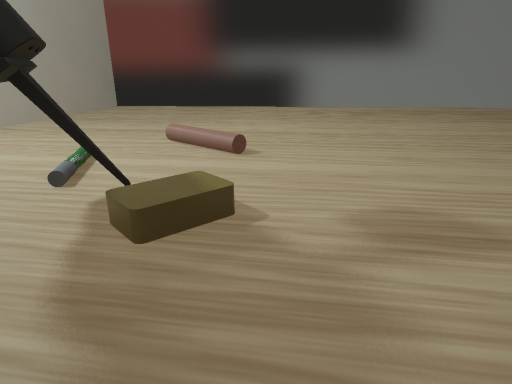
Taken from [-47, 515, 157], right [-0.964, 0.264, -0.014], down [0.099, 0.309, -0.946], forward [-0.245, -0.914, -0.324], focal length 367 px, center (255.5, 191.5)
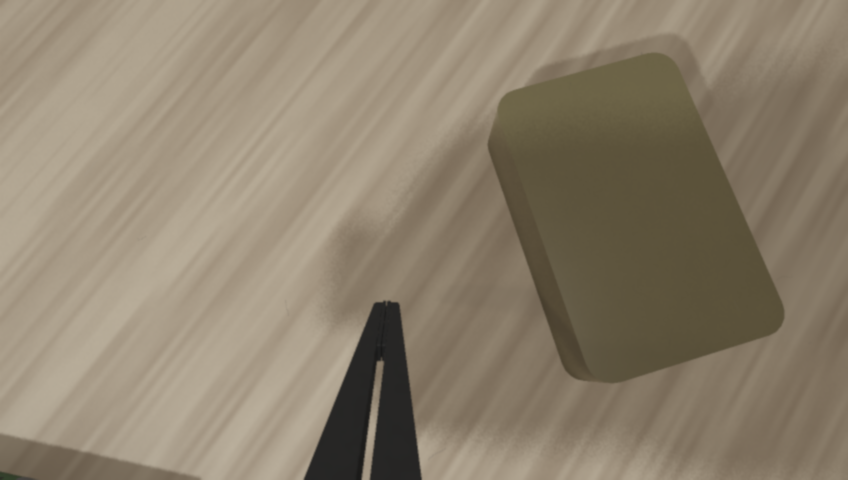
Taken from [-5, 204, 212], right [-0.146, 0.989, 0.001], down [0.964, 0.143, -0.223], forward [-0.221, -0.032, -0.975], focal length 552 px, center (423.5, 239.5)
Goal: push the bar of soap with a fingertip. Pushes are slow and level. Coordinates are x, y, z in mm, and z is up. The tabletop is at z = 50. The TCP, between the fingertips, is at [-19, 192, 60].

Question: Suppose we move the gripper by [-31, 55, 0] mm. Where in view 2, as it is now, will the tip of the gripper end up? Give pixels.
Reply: [597, 227]

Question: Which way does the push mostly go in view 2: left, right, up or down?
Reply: right

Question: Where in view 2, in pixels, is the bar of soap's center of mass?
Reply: [619, 218]

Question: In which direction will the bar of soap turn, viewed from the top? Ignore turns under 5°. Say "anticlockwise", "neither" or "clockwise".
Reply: neither
